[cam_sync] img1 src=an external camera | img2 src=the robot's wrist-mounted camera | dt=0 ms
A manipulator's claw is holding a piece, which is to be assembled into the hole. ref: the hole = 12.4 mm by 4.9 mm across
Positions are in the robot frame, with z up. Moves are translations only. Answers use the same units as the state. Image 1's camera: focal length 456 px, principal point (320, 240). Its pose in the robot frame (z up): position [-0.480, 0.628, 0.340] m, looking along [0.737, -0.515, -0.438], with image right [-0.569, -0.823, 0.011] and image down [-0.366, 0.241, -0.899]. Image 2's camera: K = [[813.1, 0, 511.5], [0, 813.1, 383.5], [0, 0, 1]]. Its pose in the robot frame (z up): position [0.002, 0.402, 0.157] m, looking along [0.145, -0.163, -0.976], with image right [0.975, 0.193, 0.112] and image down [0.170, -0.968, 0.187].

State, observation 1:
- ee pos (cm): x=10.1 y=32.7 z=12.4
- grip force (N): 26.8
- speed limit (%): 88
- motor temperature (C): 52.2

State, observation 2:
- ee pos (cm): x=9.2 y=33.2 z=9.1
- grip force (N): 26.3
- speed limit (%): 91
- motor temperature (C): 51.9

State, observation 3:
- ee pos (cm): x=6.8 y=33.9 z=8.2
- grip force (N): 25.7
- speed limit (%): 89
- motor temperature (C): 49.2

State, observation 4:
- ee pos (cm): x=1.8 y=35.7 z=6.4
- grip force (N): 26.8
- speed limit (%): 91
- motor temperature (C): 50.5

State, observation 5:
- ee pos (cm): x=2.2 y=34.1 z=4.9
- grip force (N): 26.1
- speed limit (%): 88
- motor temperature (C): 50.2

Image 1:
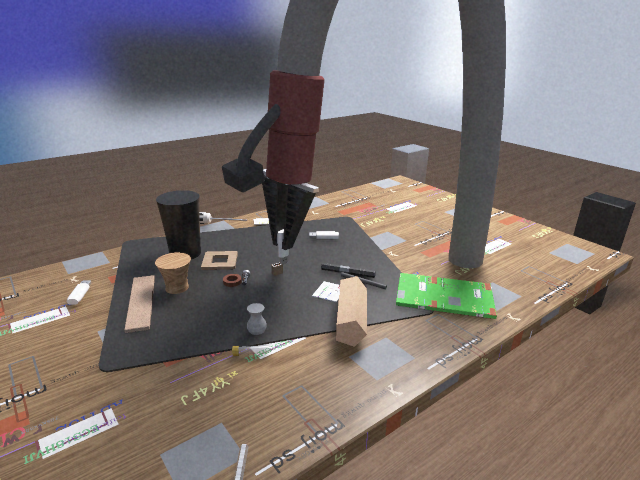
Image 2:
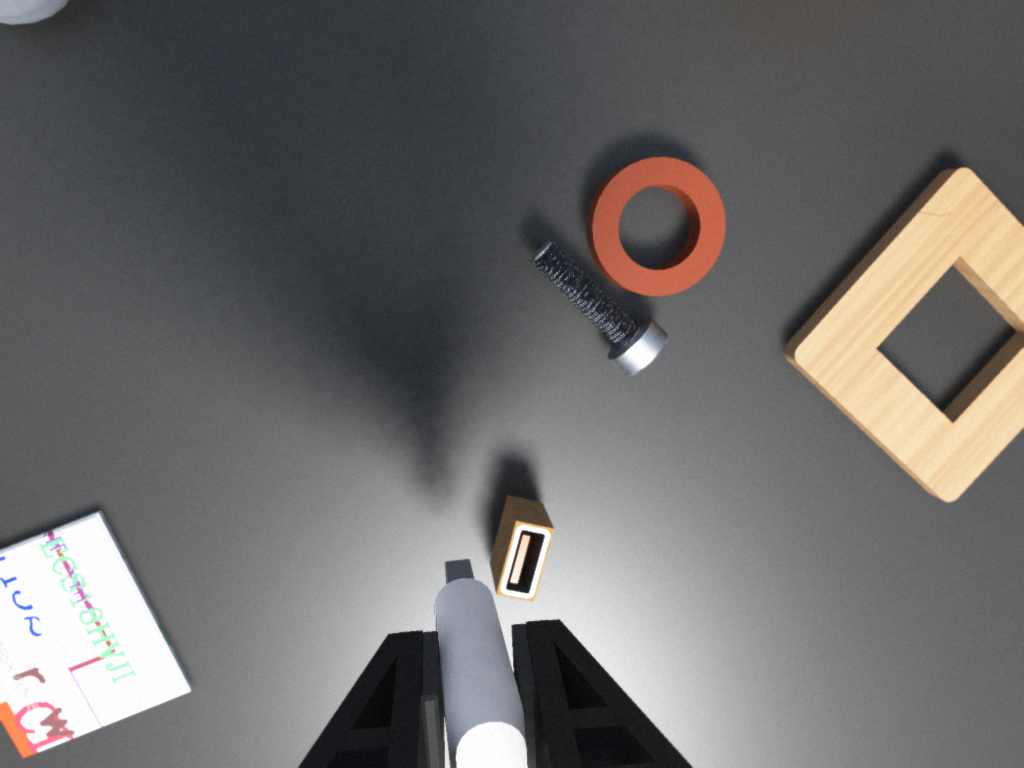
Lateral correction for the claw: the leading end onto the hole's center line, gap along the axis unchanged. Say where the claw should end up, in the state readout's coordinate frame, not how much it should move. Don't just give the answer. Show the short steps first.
Now at x=2.2 y=34.1 z=4.9
Move by x=1.2 y=0.4 z=0.0
x: 2.2 + 1.2 = 3.4
y: 34.1 + 0.4 = 34.5
z: 4.9 + 0.0 = 4.9
=> x=3.4 y=34.5 z=4.9
